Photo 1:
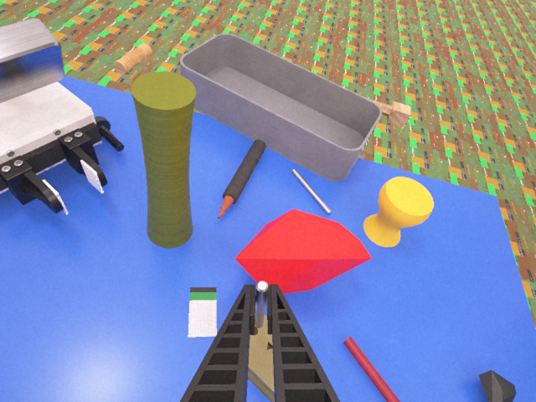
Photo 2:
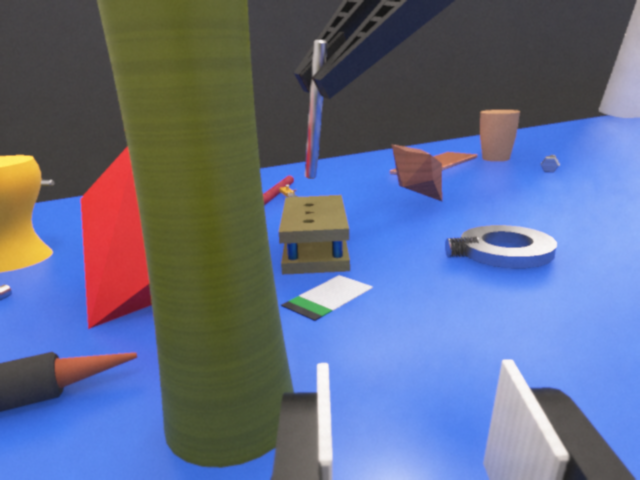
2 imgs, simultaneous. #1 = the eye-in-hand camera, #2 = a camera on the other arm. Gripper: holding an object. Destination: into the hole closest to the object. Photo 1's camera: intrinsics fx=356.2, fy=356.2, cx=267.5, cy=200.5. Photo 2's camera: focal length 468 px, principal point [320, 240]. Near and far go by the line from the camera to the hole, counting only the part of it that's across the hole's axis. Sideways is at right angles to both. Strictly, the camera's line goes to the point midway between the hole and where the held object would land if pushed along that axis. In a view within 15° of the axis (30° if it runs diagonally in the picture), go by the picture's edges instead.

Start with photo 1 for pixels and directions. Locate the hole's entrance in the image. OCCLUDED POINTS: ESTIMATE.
[253, 330]
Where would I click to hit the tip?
[258, 323]
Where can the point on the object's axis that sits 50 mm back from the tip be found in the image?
[261, 292]
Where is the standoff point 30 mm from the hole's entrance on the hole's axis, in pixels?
[261, 314]
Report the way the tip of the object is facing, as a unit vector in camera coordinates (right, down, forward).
[-0.05, 0.58, 0.81]
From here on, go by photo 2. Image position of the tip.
[310, 177]
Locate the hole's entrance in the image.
[308, 221]
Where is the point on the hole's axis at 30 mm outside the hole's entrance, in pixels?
[304, 158]
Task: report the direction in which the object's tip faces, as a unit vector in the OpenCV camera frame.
[-0.08, 0.91, 0.42]
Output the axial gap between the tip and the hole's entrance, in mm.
20.6 mm
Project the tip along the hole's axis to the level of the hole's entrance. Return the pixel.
[312, 220]
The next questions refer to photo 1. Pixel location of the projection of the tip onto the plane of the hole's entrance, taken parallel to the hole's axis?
[253, 334]
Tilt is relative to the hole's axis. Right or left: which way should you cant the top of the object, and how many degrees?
Right, 6 degrees
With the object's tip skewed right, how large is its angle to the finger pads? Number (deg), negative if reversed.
-3
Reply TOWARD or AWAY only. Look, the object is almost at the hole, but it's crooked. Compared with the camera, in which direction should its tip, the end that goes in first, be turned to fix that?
TOWARD
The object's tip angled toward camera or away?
away
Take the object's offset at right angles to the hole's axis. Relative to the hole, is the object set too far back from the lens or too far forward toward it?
Too far forward toward the lens, 2.3 mm.
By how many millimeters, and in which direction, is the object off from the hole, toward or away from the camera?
2.3 mm toward the camera
